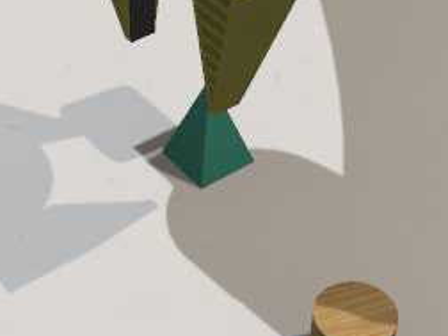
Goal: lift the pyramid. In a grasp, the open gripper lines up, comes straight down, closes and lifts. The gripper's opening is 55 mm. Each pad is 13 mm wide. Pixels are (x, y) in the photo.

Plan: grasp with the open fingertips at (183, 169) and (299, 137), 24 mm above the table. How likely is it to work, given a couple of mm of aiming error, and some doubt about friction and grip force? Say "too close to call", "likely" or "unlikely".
unlikely
